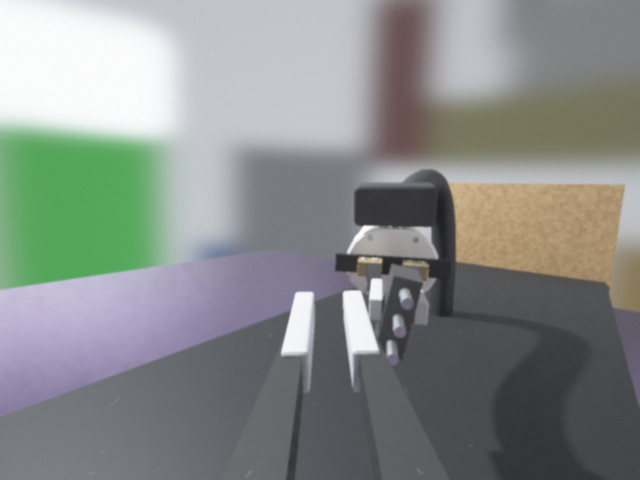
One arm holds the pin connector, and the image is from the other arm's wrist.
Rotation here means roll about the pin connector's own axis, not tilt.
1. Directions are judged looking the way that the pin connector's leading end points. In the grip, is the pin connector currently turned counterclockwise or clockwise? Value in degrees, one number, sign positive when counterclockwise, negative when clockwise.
10

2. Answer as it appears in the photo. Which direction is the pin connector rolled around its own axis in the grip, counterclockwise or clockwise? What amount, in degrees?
Clockwise, 10 degrees

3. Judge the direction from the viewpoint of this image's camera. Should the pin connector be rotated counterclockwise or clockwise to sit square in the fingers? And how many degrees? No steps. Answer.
Counterclockwise, 10 degrees
